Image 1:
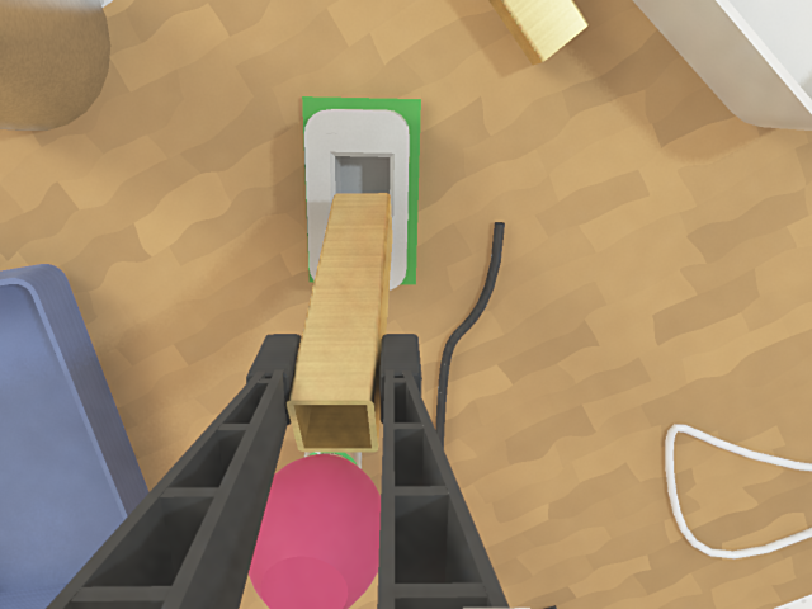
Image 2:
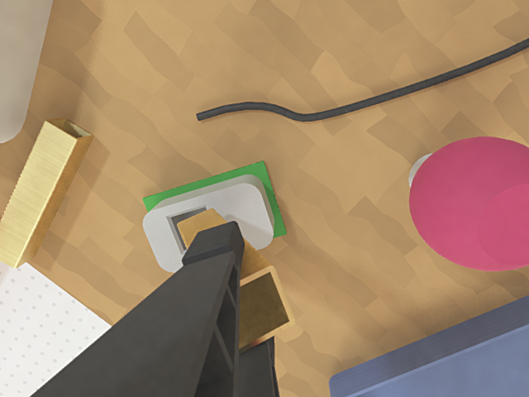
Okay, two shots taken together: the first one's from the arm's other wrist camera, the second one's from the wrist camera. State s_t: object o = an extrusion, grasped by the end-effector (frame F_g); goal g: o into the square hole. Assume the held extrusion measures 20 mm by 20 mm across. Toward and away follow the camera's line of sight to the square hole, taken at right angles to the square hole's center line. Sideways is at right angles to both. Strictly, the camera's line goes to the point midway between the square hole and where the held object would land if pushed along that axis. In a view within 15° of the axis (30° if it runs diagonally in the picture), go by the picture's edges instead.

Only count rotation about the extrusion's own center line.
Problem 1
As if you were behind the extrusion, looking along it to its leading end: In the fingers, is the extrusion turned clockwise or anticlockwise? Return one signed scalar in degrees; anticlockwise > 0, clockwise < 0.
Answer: 2

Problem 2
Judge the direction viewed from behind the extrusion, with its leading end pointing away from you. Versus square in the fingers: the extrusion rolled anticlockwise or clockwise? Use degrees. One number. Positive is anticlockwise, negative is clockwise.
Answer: 2

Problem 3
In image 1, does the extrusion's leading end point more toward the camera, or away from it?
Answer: away
